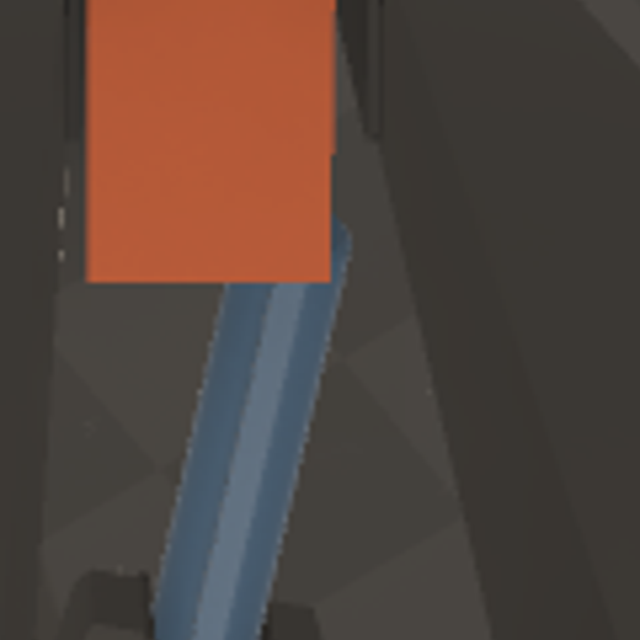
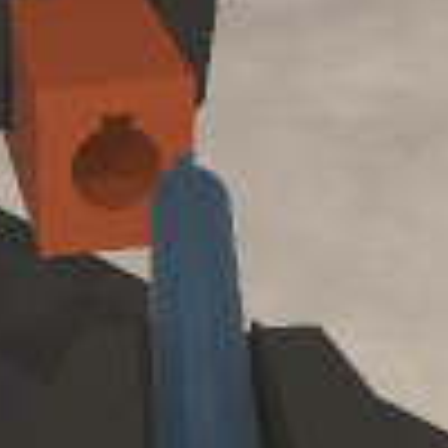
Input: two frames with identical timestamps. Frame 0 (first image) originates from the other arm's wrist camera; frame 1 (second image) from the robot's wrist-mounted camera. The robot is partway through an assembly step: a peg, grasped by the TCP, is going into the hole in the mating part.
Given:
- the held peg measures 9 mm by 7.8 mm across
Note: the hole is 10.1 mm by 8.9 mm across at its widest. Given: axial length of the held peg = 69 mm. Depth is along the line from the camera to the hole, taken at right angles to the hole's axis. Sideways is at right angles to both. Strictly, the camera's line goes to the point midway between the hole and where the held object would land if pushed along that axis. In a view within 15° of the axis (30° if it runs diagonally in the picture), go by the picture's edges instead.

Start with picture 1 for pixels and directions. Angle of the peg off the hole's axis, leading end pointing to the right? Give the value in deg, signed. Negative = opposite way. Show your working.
Leading end at (297, 223)
30 mm back along its center line: (209, 606)
If it were straight, that would be at (291, 611)
The difference has a component of 82.3 px to the left
At about 14.18 px/mm, that's 82.3 / 14.18 = 5.8 mm
Its tail end leans asin(5.8 / 30) = 11° that way, so its leading end points to the right
Answer: 11
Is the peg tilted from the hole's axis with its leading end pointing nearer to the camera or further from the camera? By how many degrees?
Further, 1°
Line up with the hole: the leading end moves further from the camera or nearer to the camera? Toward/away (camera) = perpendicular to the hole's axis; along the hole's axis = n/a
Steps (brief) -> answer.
Picture 1: leading end at (297, 223), hole at (204, 207)
Picture 2: leading end at (189, 200), hole at (116, 168)
Let g be the gap along the axis, d the offset away from picture 1's camera, and s the offset to the right in picture 1
s ≈ 6.3 mm
In picture 1 it looks 0.9 mm out along the axis: 0.86 g - 0.51 d + 0.01 s = 0.9
In picture 2 it looks 5.6 mm out along the axis: 0.46 g + 0.85 d + 0.26 s = 5.6
Solving: g = 2.8 mm, d = 3.1 mm
Answer: Nearer
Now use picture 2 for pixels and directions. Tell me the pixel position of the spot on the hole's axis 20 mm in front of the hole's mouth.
(160, 268)
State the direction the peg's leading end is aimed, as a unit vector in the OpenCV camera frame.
[0.01, -0.33, 0.94]
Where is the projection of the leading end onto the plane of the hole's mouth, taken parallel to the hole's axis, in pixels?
(182, 188)
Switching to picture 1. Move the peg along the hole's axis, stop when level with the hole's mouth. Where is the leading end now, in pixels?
(298, 185)
